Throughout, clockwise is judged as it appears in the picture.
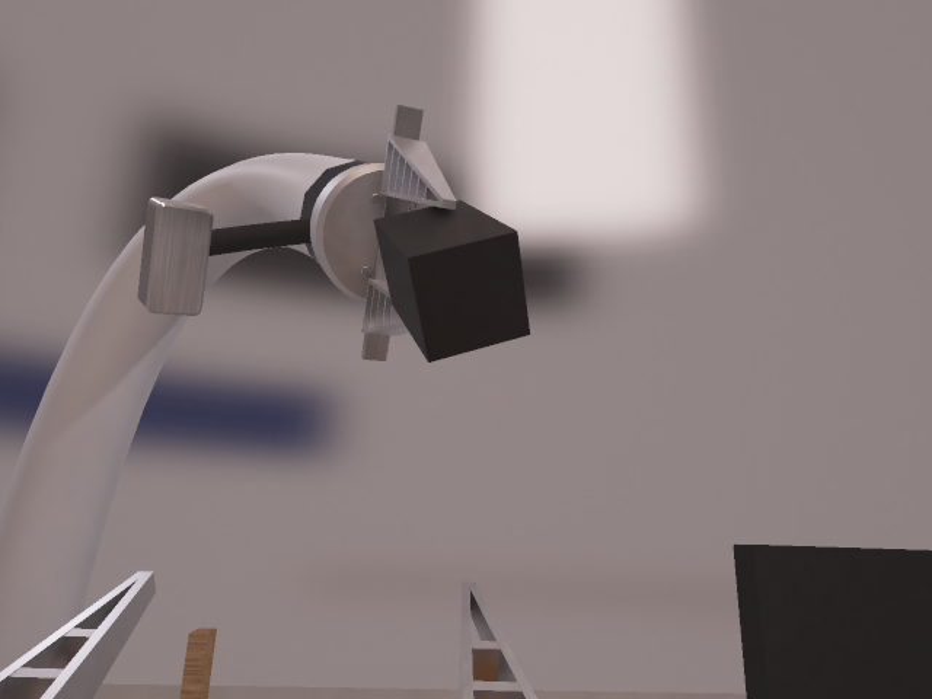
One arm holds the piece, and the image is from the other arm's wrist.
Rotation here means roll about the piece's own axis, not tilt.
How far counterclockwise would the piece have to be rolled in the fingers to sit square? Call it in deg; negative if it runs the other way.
-21.4
